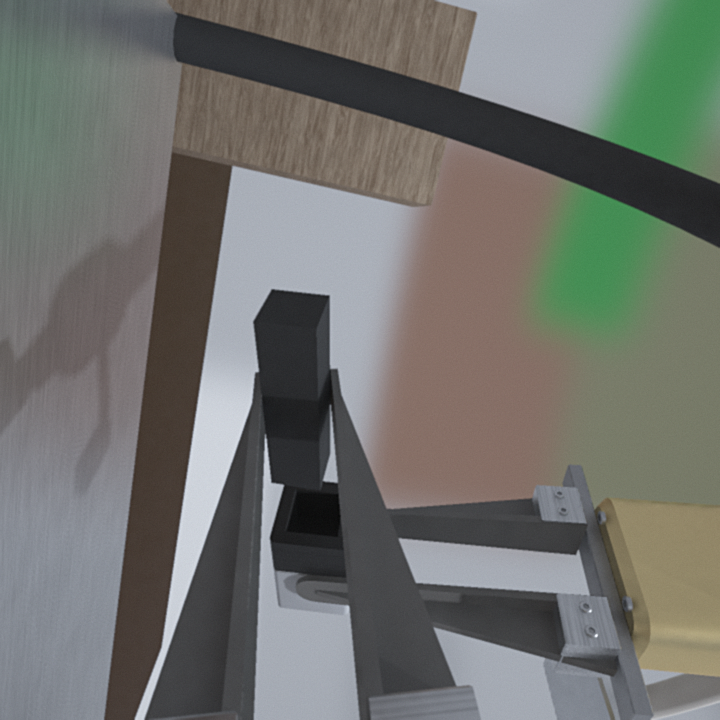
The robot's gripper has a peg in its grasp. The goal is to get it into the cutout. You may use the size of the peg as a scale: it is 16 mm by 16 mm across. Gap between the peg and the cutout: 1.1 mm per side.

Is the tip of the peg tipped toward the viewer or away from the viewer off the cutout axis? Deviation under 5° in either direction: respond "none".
none

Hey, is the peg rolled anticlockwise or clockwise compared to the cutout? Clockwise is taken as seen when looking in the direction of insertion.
Clockwise

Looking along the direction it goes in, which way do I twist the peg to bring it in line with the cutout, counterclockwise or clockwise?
Twist it 3.0° counterclockwise.

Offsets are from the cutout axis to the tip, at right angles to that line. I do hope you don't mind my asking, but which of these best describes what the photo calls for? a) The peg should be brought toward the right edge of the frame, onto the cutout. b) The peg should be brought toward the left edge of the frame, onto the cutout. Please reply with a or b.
a

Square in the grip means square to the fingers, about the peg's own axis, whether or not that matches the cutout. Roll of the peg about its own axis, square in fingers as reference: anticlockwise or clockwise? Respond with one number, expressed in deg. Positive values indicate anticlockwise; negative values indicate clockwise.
-15.3

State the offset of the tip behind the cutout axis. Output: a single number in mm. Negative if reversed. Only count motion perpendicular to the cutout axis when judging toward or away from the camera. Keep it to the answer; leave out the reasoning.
-2

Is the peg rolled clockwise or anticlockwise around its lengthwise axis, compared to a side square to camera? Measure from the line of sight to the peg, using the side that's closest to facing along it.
Clockwise

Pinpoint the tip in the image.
(301,467)

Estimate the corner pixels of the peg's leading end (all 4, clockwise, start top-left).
(284,446), (330,452), (320,490), (271,483)

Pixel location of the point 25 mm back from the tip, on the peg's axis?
(298,411)

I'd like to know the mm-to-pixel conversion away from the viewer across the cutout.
2.3

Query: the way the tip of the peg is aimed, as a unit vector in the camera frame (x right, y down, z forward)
[-0.03, 0.79, 0.62]

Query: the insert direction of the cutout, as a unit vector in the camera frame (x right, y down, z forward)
[-0.03, 0.79, 0.62]

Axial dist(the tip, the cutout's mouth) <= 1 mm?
No

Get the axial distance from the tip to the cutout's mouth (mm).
27 mm

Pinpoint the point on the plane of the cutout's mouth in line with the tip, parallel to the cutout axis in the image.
(304,517)

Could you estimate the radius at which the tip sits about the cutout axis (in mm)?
5 mm
